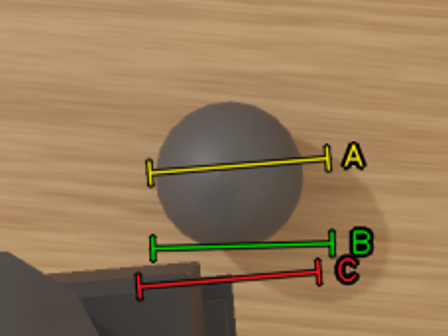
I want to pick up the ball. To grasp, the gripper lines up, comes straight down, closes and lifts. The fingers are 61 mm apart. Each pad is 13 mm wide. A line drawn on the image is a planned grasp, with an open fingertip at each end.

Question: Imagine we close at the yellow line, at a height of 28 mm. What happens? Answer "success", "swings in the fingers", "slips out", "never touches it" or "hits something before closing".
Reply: success
